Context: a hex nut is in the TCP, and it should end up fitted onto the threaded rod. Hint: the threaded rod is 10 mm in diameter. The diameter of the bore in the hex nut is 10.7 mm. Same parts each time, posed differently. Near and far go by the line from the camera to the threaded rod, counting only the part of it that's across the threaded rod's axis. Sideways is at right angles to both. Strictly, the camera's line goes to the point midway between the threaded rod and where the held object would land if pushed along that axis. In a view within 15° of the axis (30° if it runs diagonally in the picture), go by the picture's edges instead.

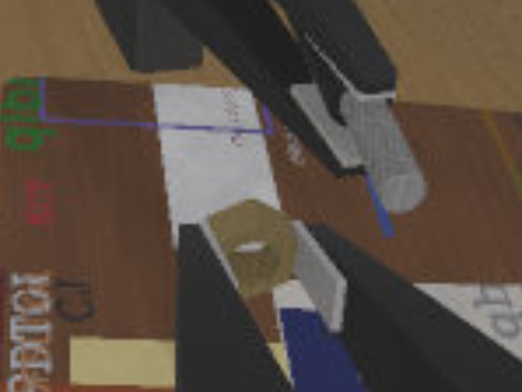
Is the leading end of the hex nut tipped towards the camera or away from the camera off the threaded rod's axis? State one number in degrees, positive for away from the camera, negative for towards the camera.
0

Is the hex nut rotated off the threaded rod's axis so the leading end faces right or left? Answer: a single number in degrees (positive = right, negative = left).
0
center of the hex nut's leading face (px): [244, 233]
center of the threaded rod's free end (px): [403, 194]

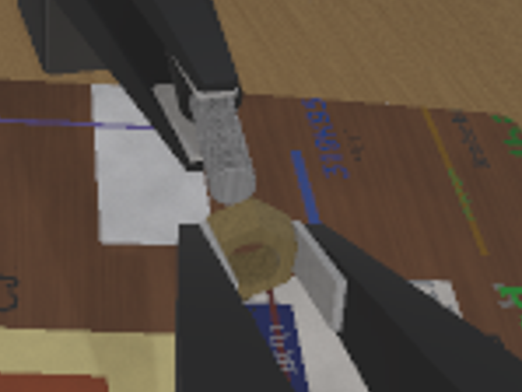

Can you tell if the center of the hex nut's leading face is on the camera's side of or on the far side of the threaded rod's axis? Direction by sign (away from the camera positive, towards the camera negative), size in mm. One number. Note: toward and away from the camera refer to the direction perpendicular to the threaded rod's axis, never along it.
0.0

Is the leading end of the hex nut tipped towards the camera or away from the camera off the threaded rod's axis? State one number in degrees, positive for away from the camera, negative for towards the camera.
0

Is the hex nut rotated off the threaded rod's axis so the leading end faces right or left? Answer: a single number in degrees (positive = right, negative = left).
0
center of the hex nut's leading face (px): [244, 233]
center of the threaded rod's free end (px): [233, 187]

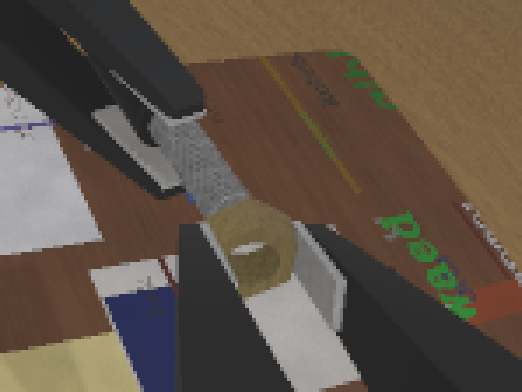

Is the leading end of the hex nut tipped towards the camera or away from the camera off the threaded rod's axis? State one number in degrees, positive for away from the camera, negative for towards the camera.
11

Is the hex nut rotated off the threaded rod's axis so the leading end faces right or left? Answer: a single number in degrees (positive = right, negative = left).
14
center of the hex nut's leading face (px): [244, 233]
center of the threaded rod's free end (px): [231, 213]

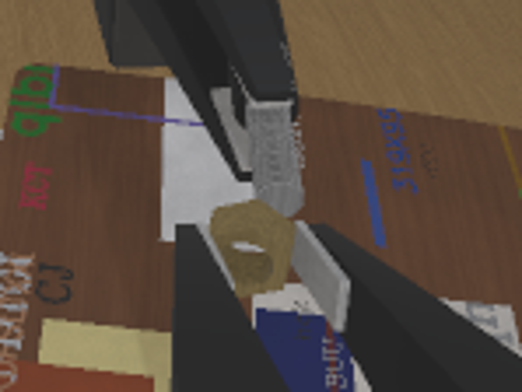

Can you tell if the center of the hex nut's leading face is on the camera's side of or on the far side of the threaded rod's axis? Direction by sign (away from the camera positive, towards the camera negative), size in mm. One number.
1.1

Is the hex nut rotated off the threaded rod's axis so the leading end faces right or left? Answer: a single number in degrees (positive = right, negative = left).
12
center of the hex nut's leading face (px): [251, 233]
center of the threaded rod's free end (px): [279, 201]

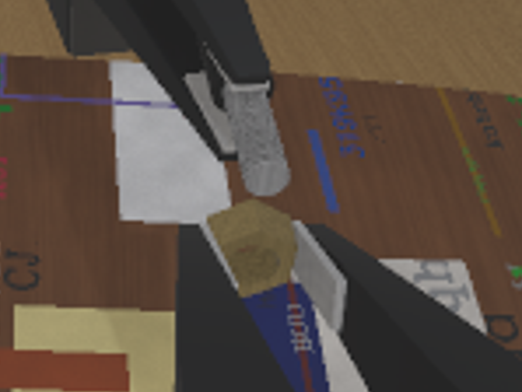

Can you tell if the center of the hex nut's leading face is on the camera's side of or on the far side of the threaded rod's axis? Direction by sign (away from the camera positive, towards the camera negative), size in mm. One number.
-3.7

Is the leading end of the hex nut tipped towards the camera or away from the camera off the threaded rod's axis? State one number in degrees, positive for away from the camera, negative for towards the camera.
-2

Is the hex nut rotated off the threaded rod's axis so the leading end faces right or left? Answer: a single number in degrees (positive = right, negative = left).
1
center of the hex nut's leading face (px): [245, 232]
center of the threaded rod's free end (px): [267, 179]

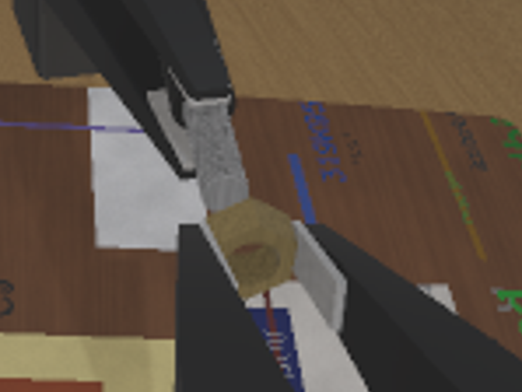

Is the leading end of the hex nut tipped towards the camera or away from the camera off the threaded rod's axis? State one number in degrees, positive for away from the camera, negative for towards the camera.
1

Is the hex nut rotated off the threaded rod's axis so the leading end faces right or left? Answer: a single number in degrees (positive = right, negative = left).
-1
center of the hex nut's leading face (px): [244, 233]
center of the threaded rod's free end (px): [225, 195]

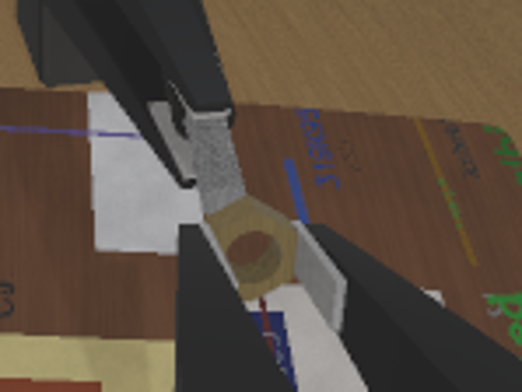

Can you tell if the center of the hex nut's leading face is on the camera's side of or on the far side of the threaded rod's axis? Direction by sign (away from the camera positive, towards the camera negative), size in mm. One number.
-5.8

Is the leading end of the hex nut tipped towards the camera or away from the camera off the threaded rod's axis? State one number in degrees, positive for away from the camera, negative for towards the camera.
17

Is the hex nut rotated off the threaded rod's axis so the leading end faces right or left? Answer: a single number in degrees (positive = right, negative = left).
-6
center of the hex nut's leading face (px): [243, 238]
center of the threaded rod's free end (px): [225, 205]

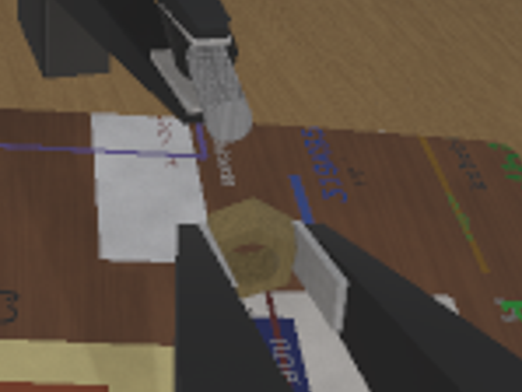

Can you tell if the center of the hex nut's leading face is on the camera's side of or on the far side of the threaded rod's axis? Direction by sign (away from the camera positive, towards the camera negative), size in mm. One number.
10.1

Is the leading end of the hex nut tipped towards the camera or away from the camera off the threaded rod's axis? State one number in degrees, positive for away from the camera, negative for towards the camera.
-4

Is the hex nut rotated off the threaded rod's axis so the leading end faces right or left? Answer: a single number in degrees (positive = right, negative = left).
7
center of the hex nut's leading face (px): [246, 233]
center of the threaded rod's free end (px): [229, 123]
